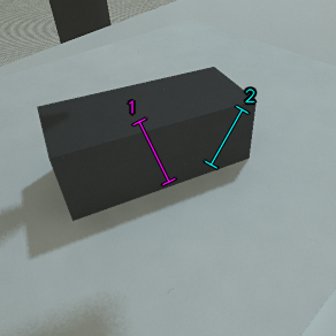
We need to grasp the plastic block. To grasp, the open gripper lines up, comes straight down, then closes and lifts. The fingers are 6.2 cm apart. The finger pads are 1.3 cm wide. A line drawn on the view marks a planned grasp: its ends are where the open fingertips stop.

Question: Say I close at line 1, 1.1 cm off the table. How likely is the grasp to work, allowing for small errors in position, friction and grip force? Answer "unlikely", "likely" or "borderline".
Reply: likely
